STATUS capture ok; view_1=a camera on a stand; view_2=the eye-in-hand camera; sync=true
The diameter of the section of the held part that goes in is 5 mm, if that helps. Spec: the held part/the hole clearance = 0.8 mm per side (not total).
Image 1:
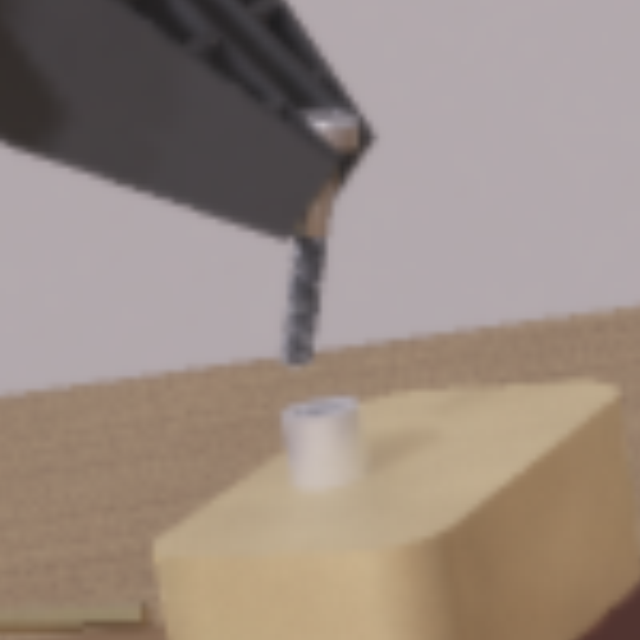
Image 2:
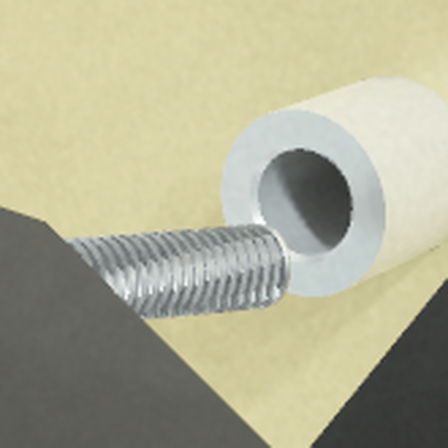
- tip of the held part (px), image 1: [295, 362]
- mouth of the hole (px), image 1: [320, 408]
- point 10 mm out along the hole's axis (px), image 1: [308, 342]
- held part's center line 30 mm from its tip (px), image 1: [321, 162]
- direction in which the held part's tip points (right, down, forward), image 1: [-0.15, 0.95, 0.26]
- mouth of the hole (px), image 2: [301, 204]
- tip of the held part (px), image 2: [264, 265]
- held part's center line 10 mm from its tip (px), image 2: [125, 278]
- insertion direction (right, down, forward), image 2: [0.69, -0.29, 0.67]
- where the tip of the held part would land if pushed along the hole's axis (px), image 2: [331, 236]
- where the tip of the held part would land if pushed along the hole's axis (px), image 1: [303, 409]

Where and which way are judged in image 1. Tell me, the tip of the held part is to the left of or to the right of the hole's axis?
left

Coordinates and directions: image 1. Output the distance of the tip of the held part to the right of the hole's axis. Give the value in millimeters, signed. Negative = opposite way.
-2.4

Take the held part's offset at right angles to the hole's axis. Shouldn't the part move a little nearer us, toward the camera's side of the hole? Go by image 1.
Yes

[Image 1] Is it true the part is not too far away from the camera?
No

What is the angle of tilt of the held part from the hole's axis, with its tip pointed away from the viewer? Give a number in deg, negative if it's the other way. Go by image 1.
5

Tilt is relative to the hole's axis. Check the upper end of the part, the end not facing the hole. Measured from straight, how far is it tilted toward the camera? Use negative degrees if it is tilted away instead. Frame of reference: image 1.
5°
